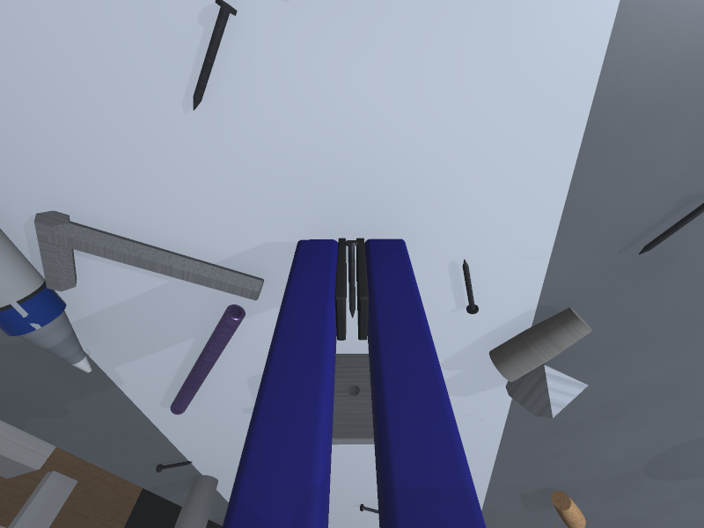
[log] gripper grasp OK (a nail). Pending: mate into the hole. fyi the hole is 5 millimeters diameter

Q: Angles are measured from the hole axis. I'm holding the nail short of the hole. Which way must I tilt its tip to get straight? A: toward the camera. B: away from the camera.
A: B

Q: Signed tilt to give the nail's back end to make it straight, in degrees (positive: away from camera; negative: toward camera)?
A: -19.1°
